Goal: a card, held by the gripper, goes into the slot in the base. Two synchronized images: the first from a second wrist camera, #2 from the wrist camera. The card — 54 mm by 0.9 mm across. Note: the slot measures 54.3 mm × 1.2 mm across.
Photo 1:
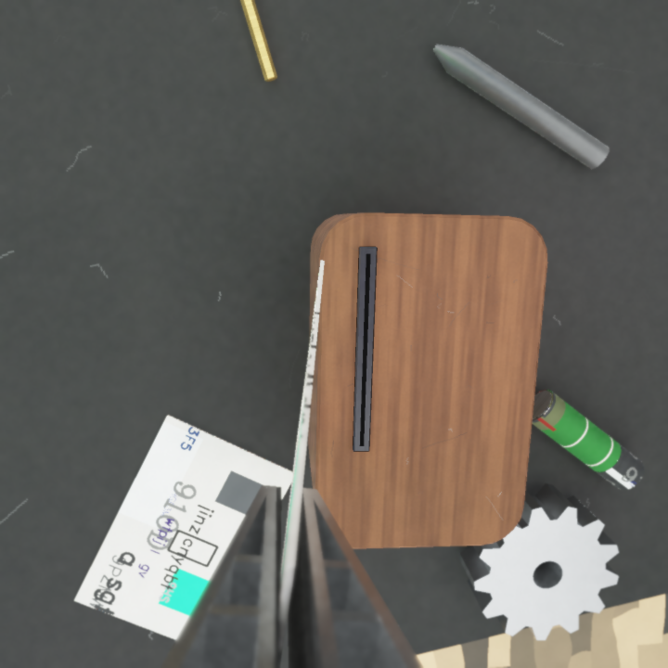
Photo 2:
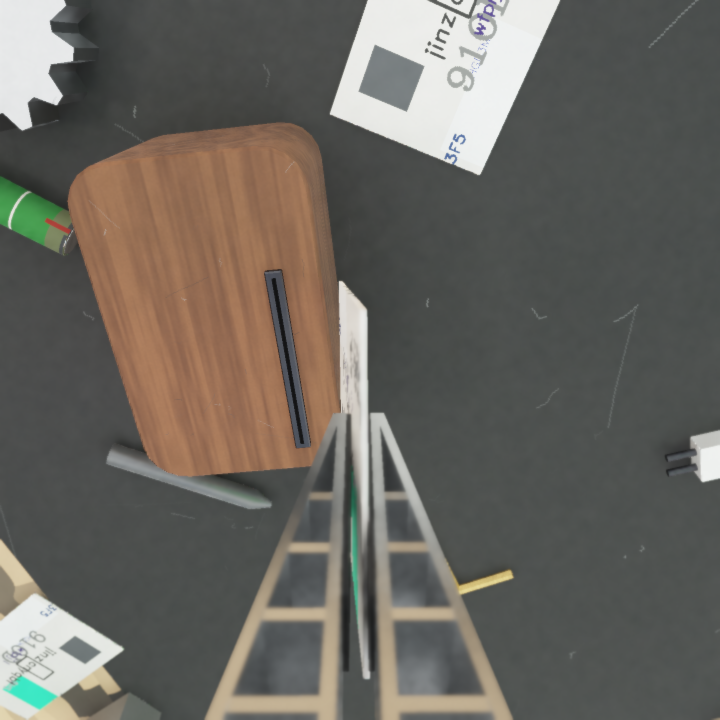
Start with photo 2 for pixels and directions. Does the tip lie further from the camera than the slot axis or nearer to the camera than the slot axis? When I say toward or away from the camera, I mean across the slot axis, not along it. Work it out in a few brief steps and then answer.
Photo 2: tip at (342, 379), slot at (288, 366)
Photo 1: tip at (309, 358), slot at (365, 353)
Let g be the gap along the axis, d the offset away from photo 2's camera, and s the offset to the right in photo 2
s ≈ 15.4 mm
In photo 2 it looks 0.4 mm out along the axis: 0.47 g + 0.88 d - 0.08 s = 0.4
In photo 1 it looks -6.0 mm out along the axis: 0.27 g - 0.67 d - 0.69 s = -6.0
Solving: g = 9.3 mm, d = -3.1 mm
Answer: Nearer
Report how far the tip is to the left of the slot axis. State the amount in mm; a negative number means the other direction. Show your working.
Tip at (342, 379), slot at (288, 366)
Gap along the axis ≈ 9.1 mm
Pushed straight in, it lands at (342, 364)
Its miss has a component of 53.1 px to the right
Scale that way ≈ 3.46 px/mm
Offset = 53.1 / 3.46 = 15.3 mm
Answer: -15.3
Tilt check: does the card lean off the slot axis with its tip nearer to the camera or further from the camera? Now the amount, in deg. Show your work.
If it were straight, the card would be seen about 29° from end-on
It's seen about 12° from end-on
Its rear end leans 29 - 12 = 17° nearer to the camera, so its tip points further from the camera
Answer: 17 degrees further
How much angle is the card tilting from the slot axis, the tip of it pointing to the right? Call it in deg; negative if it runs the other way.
-1
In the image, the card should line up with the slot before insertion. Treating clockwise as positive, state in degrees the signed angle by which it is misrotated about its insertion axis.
+6°
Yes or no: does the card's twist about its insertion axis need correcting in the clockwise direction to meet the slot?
No
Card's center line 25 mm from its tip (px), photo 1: (302, 417)
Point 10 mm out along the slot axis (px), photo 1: (370, 362)
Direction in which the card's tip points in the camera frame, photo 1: [0.02, -0.47, 0.88]
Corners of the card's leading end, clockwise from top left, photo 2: (338, 286), (342, 286), (344, 468), (341, 468)
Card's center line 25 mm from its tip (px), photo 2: (345, 400)
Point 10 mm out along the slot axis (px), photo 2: (285, 383)
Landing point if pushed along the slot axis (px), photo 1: (308, 350)
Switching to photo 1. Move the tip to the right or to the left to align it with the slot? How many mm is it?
15.6 mm right
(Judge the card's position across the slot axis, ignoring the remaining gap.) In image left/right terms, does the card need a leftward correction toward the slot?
No
